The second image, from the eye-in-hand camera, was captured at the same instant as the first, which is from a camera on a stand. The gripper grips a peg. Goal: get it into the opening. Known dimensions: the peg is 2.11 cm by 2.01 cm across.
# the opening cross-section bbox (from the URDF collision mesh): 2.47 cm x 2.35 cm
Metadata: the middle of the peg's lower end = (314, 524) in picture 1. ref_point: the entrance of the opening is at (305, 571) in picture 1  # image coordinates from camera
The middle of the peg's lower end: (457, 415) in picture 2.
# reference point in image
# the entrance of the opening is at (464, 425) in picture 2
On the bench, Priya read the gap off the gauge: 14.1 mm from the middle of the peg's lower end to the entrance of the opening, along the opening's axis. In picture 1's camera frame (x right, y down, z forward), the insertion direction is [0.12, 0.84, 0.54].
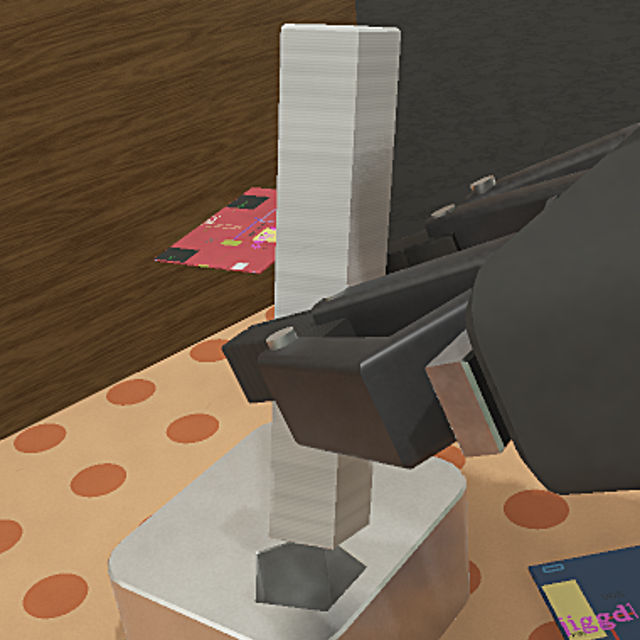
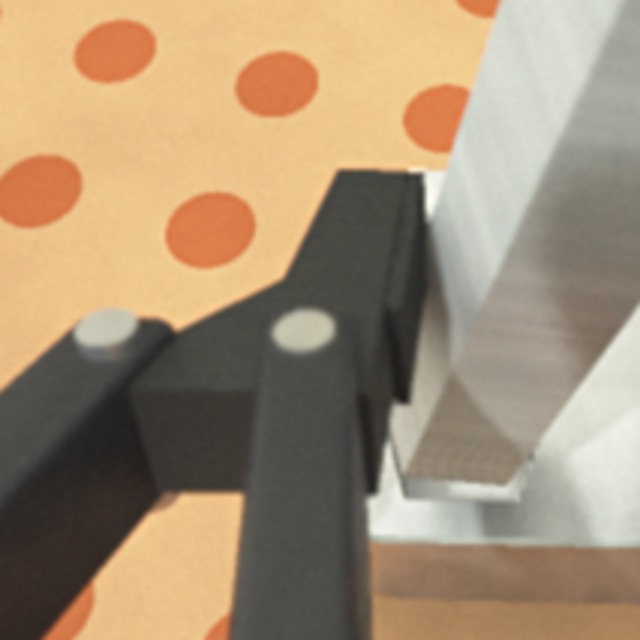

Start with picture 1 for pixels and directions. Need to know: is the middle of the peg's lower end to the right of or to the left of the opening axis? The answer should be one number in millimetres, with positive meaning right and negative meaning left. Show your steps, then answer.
Tip at (314, 524), opening at (305, 571)
Gap along the axis ≈ 14.1 mm
Pushed straight in, it lands at (321, 577)
Its miss has a component of 14.9 px right
Scale that way ≈ 4.78 px/mm
Offset = 14.9 / 4.78 = 3.1 mm
Answer: 3.1
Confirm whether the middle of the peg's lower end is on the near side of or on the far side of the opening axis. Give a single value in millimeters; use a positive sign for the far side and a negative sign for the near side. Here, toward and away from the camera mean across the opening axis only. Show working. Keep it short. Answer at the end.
Picture 1: tip at (314, 524), opening at (305, 571)
Picture 2: tip at (457, 415), opening at (464, 425)
Let g be the gap along the axis, d the offset away from picture 1's camera, and s the offset to the right in picture 1
s ≈ 3.1 mm
In picture 1 it looks 8.9 mm out along the axis: 0.76 g + 0.65 d - 0.01 s = 8.9
In picture 2 it looks -0.7 mm across the axis (right is positive): 0.86 d + 0.51 s = -0.7
Solving: g = 14.0 mm, d = -2.7 mm
Answer: -2.7
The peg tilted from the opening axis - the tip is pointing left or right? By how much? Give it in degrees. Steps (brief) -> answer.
Tip at (314, 524)
50 mm back along its center line: (324, 281)
If it were straight, that would be at (283, 301)
The difference has a component of 44.5 px right
At about 5.59 px/mm, that's 44.5 / 5.59 = 8.0 mm
Its rear end leans asin(8.0 / 50) = 9° that way, so its tip points left
Answer: 9° left
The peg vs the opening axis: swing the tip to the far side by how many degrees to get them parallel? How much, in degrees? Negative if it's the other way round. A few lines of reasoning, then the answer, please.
If it were straight, the peg would be seen about 52° from end-on
It's seen about 62° from end-on
Its rear end leans 62 - 52 = 10° to the far side, so its tip points to the near side
Answer: 10
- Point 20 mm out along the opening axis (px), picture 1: (294, 495)
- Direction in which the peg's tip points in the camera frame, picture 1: [-0.03, 0.93, 0.37]
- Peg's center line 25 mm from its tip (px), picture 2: (499, 334)
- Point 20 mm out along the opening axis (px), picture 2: (456, 366)
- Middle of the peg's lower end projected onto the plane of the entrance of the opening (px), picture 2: (463, 453)
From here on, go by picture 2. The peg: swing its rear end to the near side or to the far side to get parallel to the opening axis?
Far side
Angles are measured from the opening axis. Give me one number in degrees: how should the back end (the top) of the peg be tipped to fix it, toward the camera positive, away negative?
-3°
